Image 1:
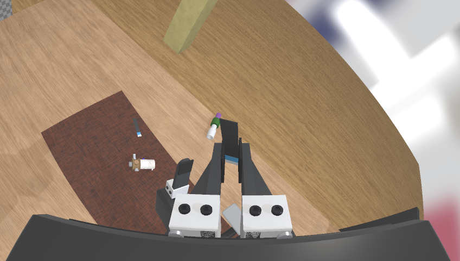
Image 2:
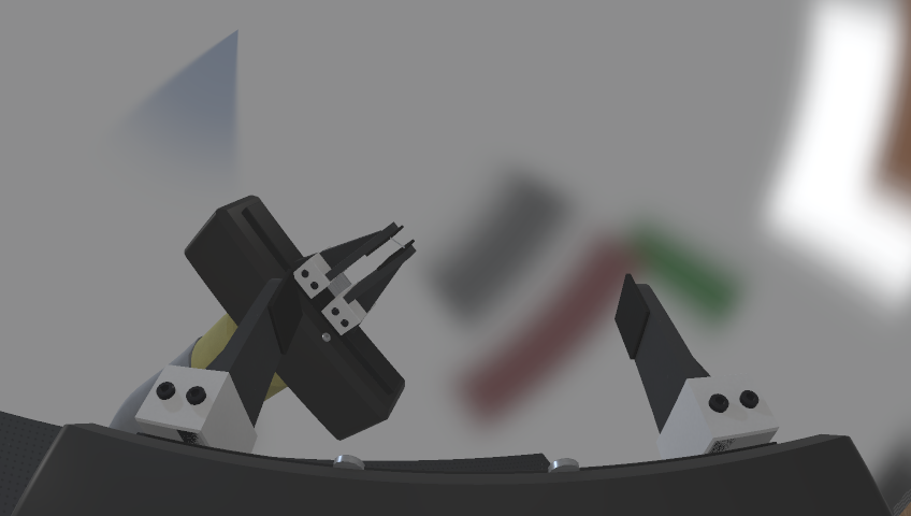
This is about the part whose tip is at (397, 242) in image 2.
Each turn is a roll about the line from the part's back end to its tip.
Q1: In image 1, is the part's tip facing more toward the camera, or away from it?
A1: away
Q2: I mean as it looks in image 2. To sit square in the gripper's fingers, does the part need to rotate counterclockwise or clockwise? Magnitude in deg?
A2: 17° clockwise
